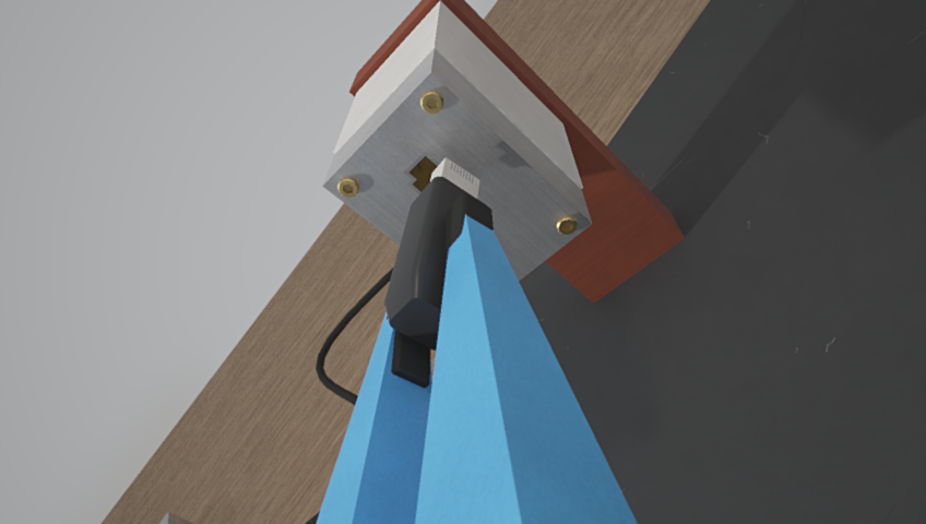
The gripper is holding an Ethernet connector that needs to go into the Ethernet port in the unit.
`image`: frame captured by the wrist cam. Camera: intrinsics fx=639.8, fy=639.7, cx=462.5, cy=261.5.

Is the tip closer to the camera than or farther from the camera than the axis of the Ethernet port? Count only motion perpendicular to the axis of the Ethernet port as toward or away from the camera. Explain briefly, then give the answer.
Tip at [456, 176], Ethernet port at [432, 177]
Gap along the axis ≈ 6.9 mm
Pushed straight in, it lands at [456, 165]
Its miss has a component of 14.1 px closer to the camera
Scale that way ≈ 3.13 px/mm
Offset = 14.1 / 3.13 = 4.5 mm
Answer: closer

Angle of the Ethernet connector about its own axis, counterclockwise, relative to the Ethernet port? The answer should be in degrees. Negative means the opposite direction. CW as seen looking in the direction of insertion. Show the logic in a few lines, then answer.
Across its tip, its midline runs from [438, 164] to [473, 187]
Matched to the Ethernet port, that would run from [440, 162] to [471, 189]
So it's rolled about 8° counterclockwise
Answer: +8

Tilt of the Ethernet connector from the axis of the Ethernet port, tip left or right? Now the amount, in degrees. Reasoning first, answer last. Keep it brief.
Tip at [456, 176]
50 mm back along its center line: [431, 302]
If it were straight, that would be at [453, 284]
The difference has a component of 20.2 px left
At about 4.65 px/mm, that's 20.2 / 4.65 = 4.3 mm
Its rear end leans asin(4.3 / 50) = 5° that way, so its tip points right
Answer: 5° right

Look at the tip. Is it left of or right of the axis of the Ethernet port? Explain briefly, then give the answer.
Tip at [456, 176], Ethernet port at [432, 177]
Gap along the axis ≈ 6.9 mm
Pushed straight in, it lands at [456, 165]
Its miss has a component of 22.8 px right
Scale that way ≈ 3.48 px/mm
Offset = 22.8 / 3.48 = 6.6 mm
Answer: right

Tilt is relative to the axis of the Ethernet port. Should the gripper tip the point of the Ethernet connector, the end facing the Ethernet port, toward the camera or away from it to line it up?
Away from it
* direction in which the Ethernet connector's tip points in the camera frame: [0.10, -0.65, 0.75]
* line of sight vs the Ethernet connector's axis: 34°
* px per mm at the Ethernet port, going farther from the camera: 3.1
